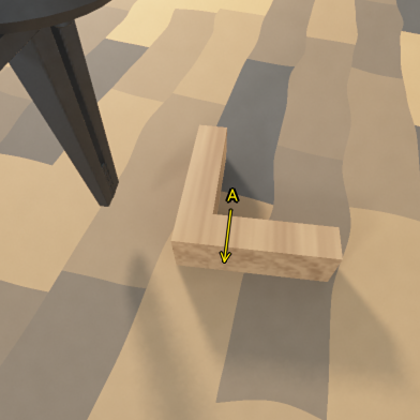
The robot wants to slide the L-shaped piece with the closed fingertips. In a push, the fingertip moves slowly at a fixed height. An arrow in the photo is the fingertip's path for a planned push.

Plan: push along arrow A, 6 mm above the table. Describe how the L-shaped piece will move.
It slides along with almost no turn.
